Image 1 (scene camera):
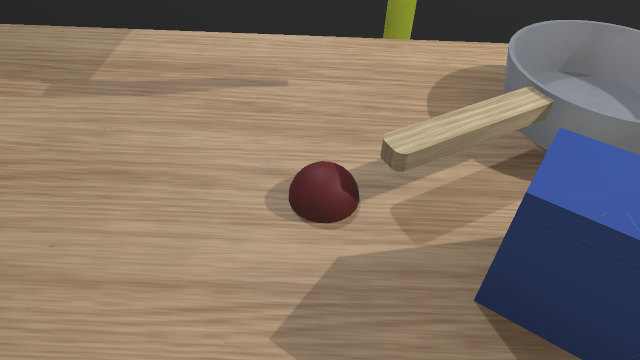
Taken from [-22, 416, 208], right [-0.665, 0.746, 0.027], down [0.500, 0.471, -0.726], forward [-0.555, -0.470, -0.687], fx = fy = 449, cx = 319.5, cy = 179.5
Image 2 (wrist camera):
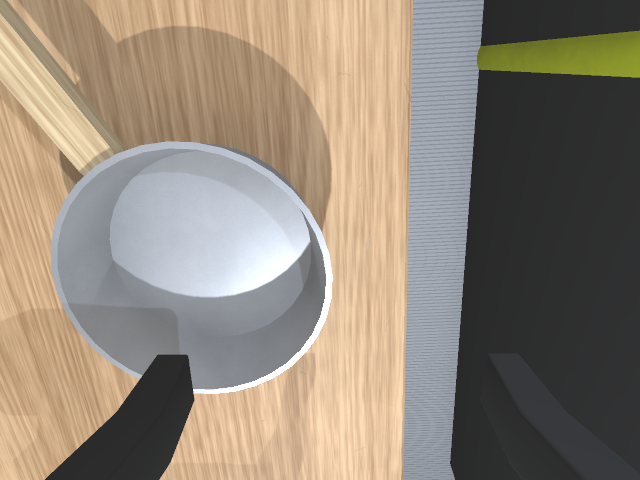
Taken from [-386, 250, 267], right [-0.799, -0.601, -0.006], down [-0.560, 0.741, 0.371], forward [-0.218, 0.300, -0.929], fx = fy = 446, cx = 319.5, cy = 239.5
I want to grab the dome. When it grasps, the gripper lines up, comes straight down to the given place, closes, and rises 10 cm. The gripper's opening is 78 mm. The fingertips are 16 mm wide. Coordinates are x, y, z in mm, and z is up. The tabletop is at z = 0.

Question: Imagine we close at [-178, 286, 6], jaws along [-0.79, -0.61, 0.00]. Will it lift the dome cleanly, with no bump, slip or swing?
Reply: Yes

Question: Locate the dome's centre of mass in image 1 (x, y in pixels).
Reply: [324, 187]
